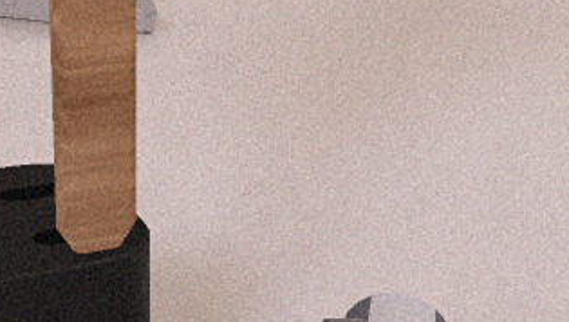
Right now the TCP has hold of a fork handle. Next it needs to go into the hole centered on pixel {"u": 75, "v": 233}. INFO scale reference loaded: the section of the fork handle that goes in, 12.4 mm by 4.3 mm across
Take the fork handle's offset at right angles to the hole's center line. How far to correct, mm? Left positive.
3 mm
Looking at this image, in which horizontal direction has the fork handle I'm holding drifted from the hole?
To the right.
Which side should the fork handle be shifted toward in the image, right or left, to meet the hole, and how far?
Left, 3 mm
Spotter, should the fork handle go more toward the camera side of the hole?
No
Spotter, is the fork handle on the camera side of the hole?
Yes
